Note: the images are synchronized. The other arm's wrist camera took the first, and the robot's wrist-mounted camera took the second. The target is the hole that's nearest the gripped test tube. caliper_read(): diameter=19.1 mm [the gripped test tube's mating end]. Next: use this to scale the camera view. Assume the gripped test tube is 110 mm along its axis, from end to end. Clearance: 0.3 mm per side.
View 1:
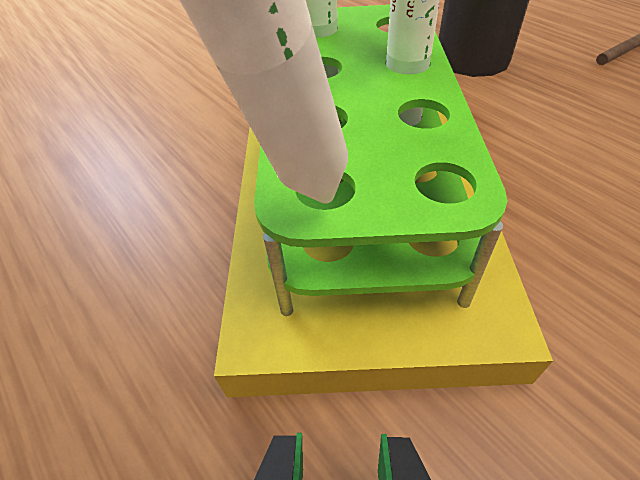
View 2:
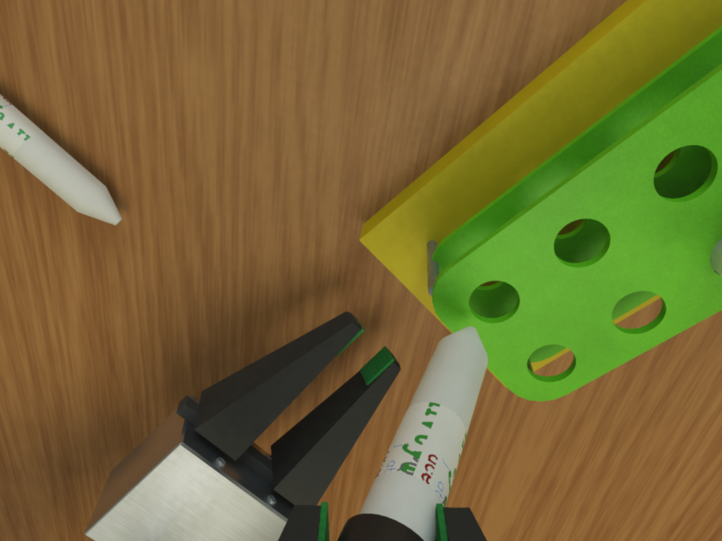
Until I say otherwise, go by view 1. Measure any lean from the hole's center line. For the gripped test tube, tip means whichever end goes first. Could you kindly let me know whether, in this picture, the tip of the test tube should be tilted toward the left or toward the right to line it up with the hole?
The tip should be tilted toward the left.
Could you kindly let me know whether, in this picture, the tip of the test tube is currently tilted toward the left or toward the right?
The tip is tilted toward the right.
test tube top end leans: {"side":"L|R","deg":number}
{"side":"L","deg":11}
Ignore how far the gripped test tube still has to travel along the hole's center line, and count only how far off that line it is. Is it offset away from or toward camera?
Toward
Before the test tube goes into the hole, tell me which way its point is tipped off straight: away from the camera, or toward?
Away
